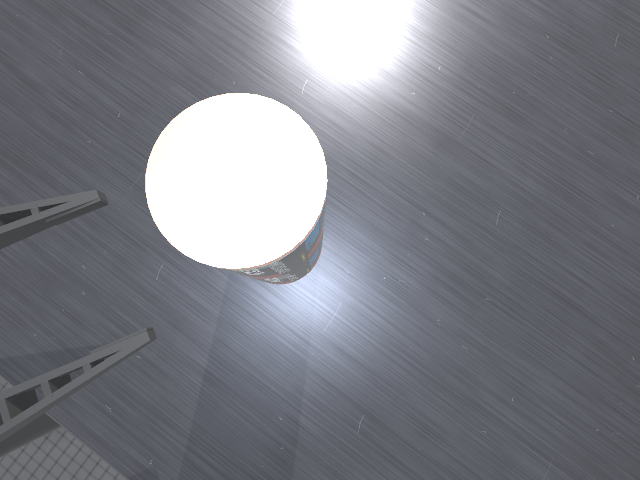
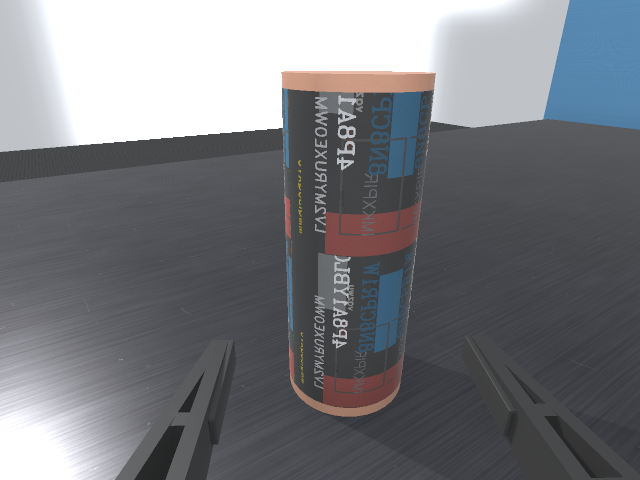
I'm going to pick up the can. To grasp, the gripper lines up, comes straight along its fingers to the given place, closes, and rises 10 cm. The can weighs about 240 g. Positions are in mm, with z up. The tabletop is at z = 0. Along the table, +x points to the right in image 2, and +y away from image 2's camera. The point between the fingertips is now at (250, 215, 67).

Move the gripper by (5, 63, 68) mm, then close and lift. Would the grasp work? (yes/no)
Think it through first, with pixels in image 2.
Open fingertips: (271, 68) and (448, 69)
Their height above the table: 135 mm
Way in: clear.
The fingers overlap it by 24 mm from their tips.
Width at the pads: 51 mm
Once gripped, the pads press on it about 10° from head-on.
Weight: about 240 g
Center of mass: (350, 246)
The pads can hold that.
Answer: yes
